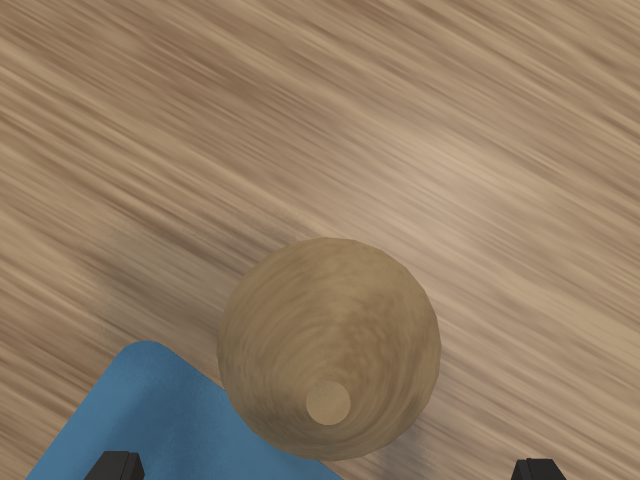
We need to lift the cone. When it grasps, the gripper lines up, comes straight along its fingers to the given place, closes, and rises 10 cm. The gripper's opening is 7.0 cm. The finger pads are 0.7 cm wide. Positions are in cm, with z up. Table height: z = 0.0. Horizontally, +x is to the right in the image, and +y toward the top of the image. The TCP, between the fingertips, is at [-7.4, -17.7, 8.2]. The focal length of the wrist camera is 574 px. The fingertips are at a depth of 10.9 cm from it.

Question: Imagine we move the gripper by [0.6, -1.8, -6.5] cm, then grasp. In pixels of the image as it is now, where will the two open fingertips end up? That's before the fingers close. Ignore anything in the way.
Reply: [232, 437] and [464, 441]

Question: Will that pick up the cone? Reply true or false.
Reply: false
